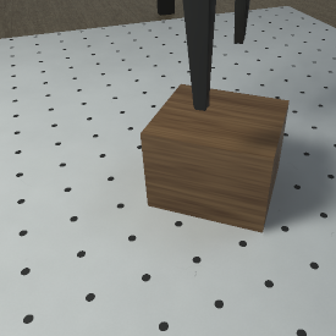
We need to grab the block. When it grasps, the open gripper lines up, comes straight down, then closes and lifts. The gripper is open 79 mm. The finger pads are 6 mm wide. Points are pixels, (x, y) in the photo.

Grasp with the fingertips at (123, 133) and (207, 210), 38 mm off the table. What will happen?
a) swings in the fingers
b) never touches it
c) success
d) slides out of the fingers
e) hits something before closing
d
